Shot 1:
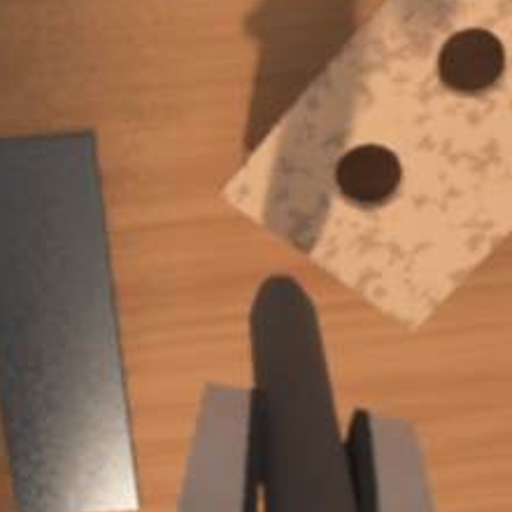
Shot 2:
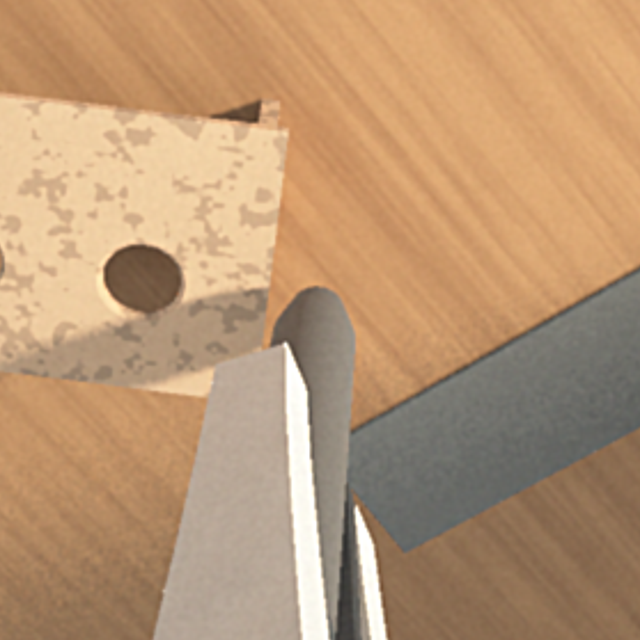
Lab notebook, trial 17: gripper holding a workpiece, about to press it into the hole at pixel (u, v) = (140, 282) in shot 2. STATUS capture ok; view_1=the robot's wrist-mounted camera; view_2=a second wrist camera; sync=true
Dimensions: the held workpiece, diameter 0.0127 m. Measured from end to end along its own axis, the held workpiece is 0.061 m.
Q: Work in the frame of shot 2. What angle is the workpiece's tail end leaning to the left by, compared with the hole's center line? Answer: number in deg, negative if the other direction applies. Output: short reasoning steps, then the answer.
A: Leading end at (317, 310)
10 mm back along its center line: (312, 347)
If it were straight, that would be at (315, 350)
The difference has a component of 3.6 px to the left
At about 6.72 px/mm, that's 3.6 / 6.72 = 0.5 mm
Its tail end leans asin(0.5 / 10) = 3° that way, so its leading end points to the right
Answer: 3

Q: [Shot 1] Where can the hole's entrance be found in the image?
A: (369, 176)

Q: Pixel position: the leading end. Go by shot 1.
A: (279, 294)

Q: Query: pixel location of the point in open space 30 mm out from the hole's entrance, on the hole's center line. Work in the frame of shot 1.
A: (391, 264)

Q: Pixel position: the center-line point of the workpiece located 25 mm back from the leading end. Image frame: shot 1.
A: (291, 380)

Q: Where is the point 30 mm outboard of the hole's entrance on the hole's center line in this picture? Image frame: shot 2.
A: (100, 407)

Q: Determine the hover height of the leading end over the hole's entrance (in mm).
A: 3.4

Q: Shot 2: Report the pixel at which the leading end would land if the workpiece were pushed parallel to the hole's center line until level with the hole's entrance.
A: (318, 298)

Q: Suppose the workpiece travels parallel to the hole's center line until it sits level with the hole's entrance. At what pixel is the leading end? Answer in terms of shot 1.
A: (279, 283)

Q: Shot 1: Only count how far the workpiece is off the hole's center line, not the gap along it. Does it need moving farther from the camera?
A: No.

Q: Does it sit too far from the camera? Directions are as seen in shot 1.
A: Yes.
